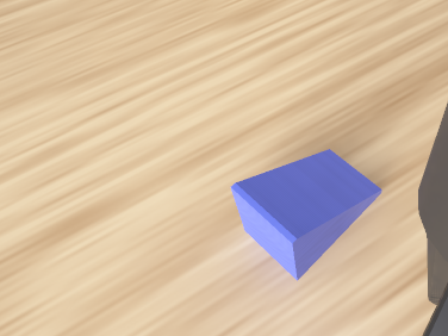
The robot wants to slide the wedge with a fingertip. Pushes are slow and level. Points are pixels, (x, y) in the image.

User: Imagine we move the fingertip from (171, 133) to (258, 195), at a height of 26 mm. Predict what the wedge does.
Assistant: It slides, and turns counterclockwise by about 20° (seen from above).
